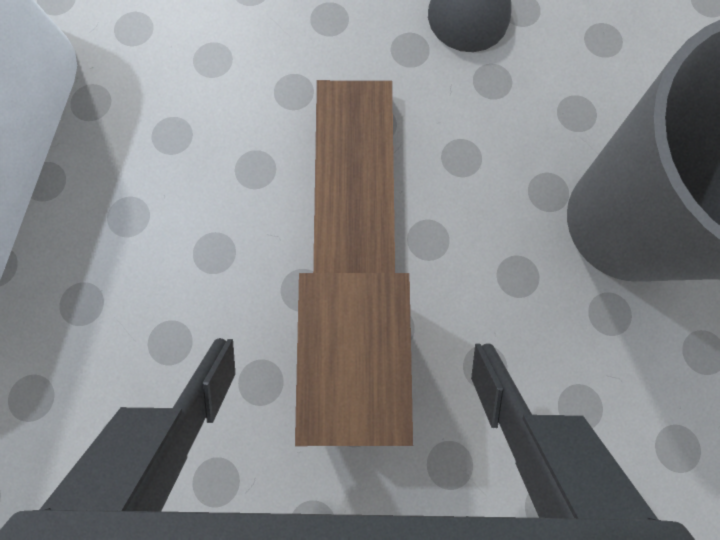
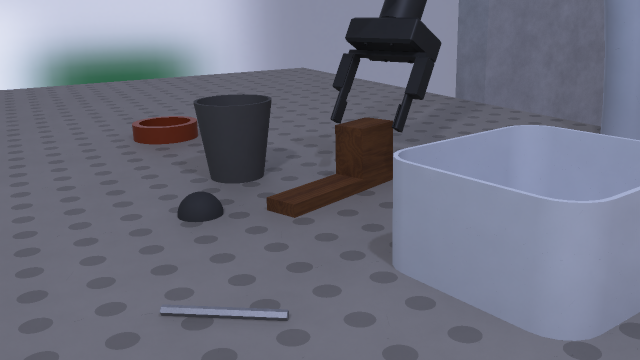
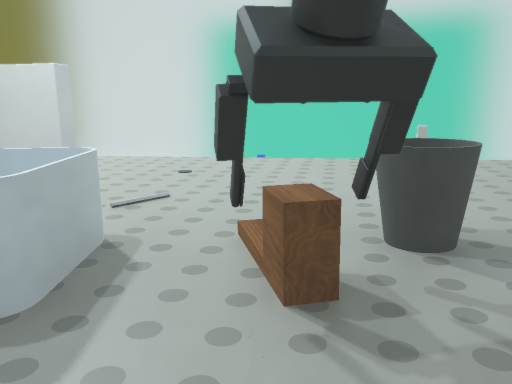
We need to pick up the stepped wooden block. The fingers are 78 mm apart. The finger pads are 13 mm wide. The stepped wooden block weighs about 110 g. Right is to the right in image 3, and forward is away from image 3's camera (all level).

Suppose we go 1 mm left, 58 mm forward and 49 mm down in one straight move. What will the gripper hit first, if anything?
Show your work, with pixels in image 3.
Path of the gripper's tip: (299, 196) to (291, 240)
Height above the table: 64 mm to 15 mm
Nothing is in the way.
Answer: Nothing
